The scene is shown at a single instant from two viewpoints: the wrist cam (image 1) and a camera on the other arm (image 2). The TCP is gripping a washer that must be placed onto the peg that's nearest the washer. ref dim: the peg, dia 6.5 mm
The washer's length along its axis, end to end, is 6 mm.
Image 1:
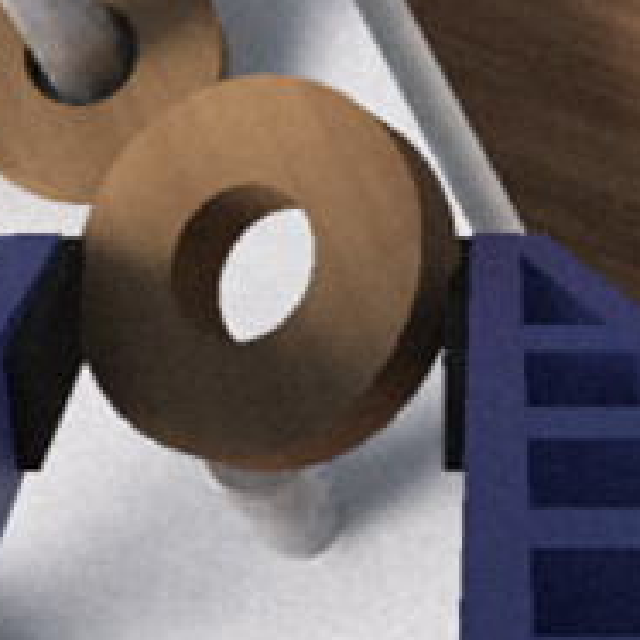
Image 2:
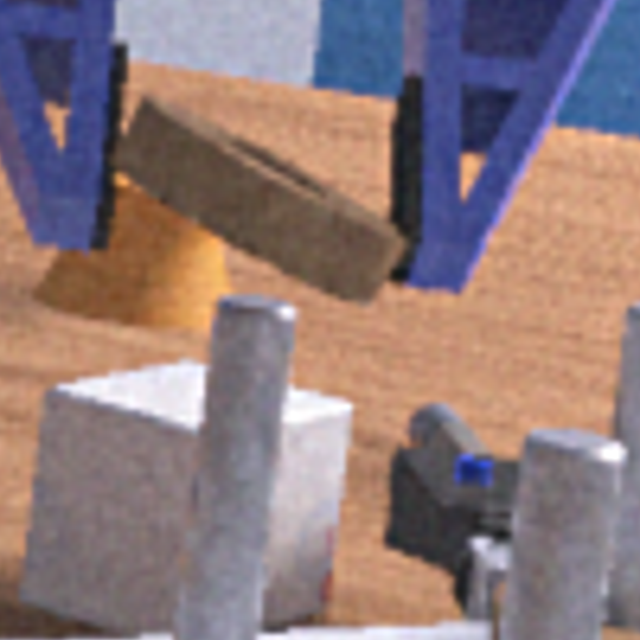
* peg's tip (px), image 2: [256, 301]
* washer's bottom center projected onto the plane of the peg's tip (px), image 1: [299, 310]
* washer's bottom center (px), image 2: [239, 233]

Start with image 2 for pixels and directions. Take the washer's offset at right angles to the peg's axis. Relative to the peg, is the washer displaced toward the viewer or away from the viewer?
Toward the viewer

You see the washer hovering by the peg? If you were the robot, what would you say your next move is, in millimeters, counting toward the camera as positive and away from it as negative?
-8.9 mm

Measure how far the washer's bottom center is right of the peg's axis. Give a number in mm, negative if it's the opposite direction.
-1.9
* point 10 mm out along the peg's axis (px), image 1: [228, 417]

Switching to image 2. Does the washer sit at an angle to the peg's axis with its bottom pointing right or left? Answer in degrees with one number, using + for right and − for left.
-22

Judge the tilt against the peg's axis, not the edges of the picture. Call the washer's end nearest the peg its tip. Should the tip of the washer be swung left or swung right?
It should be swung right.
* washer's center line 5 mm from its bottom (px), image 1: [247, 264]
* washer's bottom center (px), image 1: [288, 283]
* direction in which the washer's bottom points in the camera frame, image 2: [-0.48, 0.88, 0.02]

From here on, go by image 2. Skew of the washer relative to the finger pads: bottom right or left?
left
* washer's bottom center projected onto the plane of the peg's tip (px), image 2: [229, 319]
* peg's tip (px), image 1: [249, 447]
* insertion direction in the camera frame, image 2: [-0.12, 0.99, 0.03]
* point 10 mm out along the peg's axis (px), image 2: [271, 175]
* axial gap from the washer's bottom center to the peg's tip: 6.5 mm

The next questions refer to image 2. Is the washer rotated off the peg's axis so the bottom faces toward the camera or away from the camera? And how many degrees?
toward, 3°

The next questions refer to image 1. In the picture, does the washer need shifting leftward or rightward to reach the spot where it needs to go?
It needs shifting leftward.
